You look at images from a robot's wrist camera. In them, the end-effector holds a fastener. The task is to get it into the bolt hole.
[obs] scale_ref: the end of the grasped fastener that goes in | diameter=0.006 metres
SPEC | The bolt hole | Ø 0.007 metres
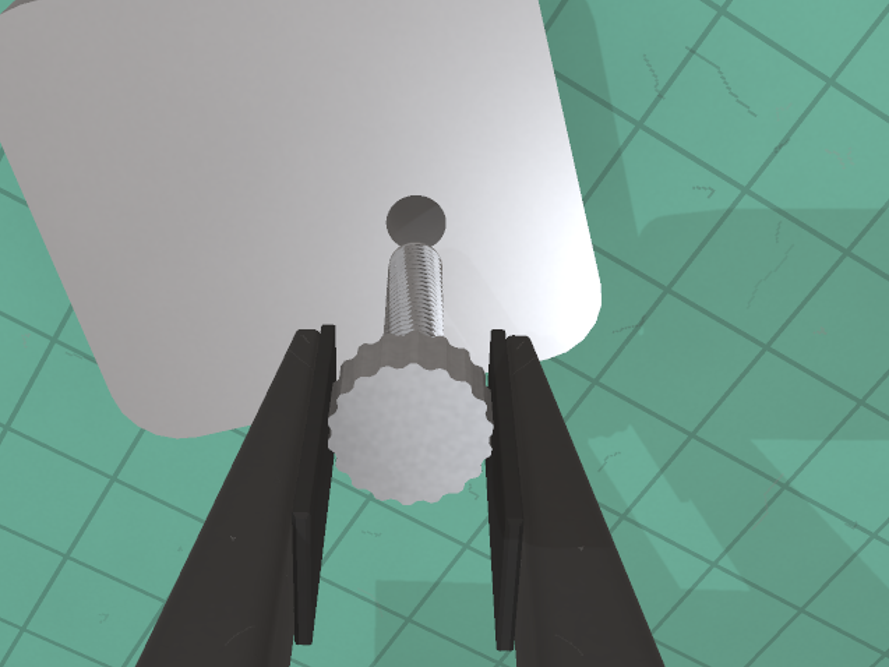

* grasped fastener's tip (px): [415, 265]
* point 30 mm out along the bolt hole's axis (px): [412, 348]
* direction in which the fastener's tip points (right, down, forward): [0.02, -0.49, 0.87]
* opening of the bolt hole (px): [416, 223]

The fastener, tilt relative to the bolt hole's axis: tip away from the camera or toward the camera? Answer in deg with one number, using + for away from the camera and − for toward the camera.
0
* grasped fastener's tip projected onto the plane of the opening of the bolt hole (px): [416, 223]
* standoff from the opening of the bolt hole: 11.2 mm
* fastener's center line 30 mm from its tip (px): [411, 411]

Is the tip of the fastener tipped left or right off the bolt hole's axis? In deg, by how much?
0°
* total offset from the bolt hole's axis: 0.1 mm
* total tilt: 0°
